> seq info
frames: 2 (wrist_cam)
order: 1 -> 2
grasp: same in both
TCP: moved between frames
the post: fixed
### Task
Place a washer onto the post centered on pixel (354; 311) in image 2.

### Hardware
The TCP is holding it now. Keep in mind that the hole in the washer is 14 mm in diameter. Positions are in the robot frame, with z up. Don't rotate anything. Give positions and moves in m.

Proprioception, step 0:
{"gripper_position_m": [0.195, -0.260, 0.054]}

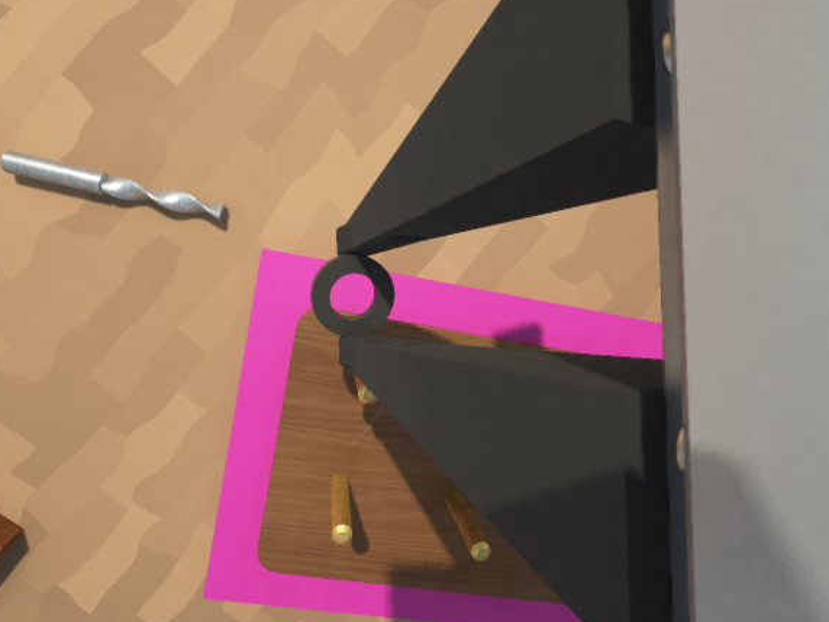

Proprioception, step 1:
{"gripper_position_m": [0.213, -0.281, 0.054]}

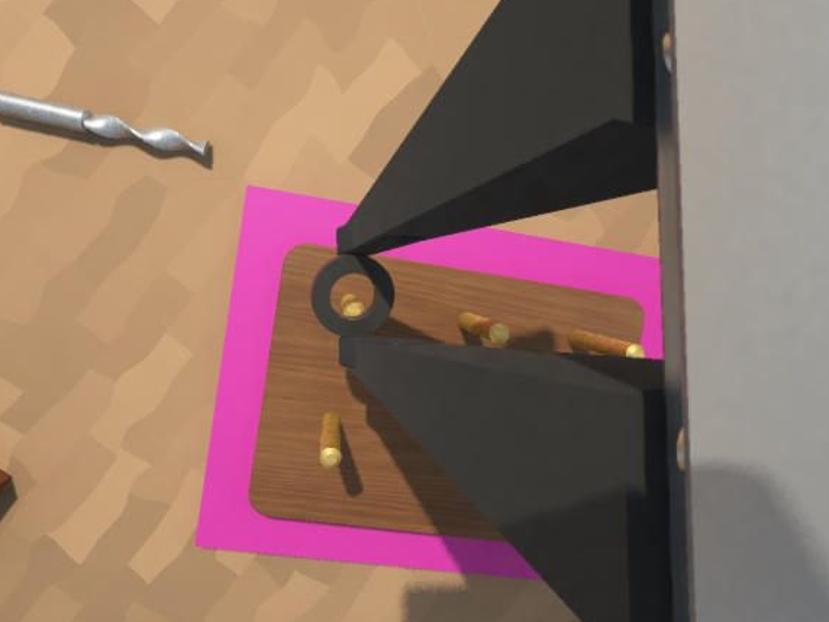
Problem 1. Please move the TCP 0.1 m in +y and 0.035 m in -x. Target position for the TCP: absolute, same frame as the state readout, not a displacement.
[0.178, -0.181, 0.054]
